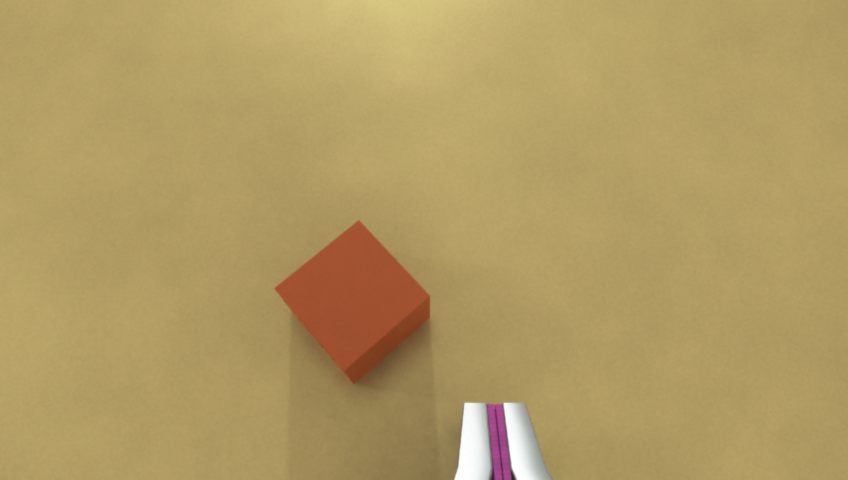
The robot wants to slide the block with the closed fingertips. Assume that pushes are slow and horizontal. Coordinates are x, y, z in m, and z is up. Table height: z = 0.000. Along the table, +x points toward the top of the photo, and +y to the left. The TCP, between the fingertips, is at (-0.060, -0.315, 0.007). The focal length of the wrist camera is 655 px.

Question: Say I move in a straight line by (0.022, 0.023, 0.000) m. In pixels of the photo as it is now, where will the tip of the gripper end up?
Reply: (385, 331)

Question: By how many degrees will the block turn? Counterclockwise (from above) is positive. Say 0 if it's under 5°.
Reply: 0

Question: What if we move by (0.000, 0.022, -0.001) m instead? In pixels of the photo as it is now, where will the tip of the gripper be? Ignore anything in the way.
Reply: (389, 431)

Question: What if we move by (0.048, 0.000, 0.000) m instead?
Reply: (485, 224)
